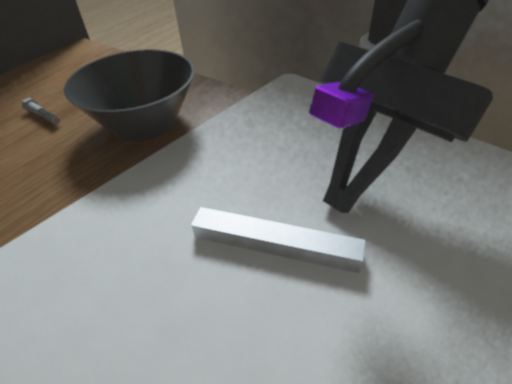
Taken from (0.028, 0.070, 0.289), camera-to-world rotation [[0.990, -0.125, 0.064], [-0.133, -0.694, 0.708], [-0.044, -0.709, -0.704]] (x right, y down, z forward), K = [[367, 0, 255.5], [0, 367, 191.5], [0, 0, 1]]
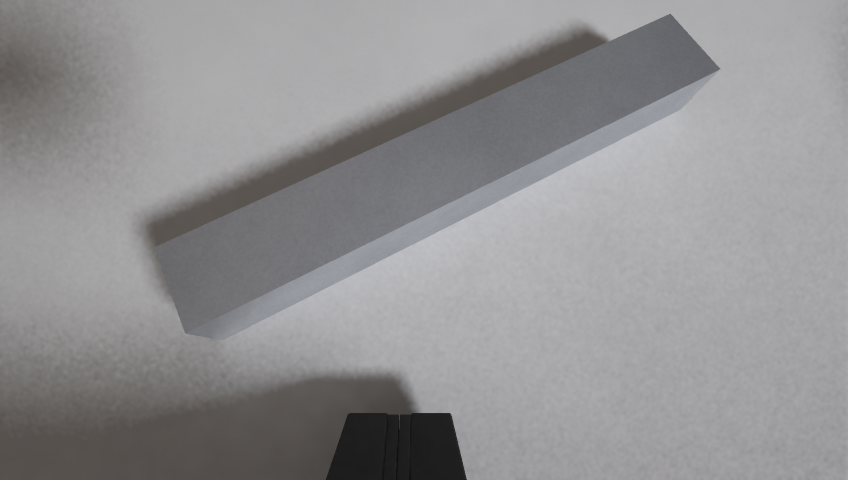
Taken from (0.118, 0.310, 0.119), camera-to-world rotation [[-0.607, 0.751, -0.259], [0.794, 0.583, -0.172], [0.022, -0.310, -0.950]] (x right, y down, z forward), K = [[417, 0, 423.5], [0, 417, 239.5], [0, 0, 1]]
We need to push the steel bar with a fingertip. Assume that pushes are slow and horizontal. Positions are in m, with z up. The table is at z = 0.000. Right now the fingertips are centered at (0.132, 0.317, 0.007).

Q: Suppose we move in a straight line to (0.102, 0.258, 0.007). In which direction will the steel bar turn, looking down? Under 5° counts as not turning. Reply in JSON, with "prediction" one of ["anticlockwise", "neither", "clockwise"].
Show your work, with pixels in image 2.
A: The push goes from (399, 445) to (304, 215).
In image 2, it goes mostly up.
The center of mass is at (459, 167). Projected to the push's height, it's at (458, 171).
The push's line passes left of the center of mass.
Pushing up, left of the center of mass, turns it clockwise.
Answer: {"prediction": "clockwise"}

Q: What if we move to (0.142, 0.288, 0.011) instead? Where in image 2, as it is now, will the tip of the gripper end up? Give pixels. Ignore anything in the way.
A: (281, 402)
